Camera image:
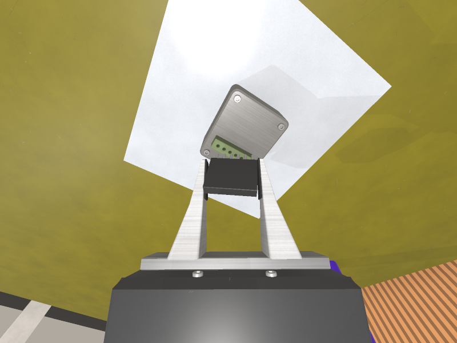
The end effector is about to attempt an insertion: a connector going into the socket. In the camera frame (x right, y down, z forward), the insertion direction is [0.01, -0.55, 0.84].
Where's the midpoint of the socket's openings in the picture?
[232, 154]

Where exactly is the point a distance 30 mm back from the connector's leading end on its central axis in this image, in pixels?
[230, 186]

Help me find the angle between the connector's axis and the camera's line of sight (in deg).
39°

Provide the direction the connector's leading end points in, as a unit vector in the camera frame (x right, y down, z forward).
[0.12, -0.70, 0.71]

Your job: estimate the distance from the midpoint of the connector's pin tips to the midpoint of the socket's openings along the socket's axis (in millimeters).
4 mm

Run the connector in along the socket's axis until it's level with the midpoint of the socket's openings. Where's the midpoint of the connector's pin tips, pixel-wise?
[234, 152]

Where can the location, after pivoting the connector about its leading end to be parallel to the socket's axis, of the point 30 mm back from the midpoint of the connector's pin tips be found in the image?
[236, 179]

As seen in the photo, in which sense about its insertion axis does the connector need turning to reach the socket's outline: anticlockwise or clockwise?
clockwise

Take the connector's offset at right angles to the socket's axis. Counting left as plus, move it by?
1 mm

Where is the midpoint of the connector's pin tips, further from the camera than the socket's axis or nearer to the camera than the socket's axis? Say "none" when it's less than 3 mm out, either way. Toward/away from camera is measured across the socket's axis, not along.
none

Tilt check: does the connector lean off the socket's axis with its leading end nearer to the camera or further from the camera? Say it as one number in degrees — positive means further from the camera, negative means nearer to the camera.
-11

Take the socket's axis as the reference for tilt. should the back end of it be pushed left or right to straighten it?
right

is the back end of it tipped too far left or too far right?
left

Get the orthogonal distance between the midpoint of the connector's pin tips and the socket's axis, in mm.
2 mm
